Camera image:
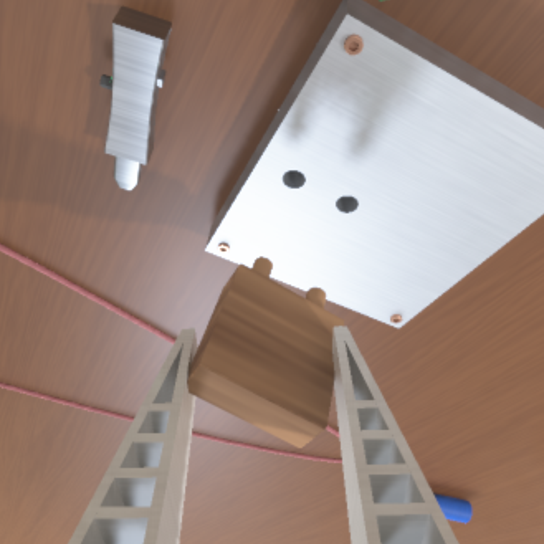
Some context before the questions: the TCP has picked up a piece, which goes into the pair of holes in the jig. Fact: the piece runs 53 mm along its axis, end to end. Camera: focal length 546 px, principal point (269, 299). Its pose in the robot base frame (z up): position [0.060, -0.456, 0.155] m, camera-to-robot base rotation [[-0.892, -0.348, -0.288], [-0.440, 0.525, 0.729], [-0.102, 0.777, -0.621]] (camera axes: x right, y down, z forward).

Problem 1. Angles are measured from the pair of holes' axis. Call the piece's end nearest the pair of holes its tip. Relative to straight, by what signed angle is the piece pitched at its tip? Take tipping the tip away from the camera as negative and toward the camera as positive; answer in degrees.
-8.3°
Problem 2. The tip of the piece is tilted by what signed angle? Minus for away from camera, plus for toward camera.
-8.3°
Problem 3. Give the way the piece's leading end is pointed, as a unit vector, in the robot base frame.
[-0.16, 0.08, -0.98]
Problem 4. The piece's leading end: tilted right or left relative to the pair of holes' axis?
Right
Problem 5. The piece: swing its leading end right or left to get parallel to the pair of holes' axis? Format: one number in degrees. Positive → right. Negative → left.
-6.5
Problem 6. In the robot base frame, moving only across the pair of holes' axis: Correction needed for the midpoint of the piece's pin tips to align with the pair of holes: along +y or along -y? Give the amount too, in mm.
18.1 mm -y
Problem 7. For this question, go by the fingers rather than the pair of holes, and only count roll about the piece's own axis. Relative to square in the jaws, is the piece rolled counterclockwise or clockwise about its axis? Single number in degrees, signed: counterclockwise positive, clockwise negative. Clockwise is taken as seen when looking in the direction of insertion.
-29.6
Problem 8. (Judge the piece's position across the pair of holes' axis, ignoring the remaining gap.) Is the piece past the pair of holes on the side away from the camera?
Yes
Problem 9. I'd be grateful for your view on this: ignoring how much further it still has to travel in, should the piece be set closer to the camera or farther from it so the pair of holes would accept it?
closer
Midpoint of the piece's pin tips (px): (290, 278)
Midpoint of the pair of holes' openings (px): (320, 192)
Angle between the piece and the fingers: 12.8°
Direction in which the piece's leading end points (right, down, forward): [0.21, -0.66, 0.72]
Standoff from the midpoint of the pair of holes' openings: 24.5 mm
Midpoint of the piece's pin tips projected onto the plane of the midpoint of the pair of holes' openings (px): (296, 226)
